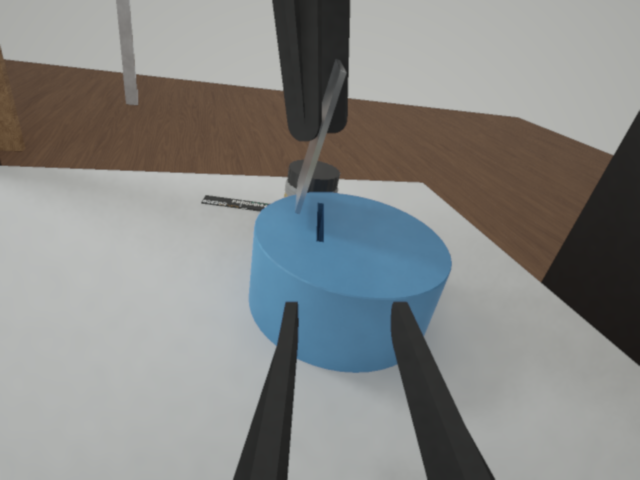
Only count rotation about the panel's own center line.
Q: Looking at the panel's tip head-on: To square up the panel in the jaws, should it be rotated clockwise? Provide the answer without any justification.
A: no
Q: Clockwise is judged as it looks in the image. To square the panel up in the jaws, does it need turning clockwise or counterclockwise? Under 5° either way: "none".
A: clockwise
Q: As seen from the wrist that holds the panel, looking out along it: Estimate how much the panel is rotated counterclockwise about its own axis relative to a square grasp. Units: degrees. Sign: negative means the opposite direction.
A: 27
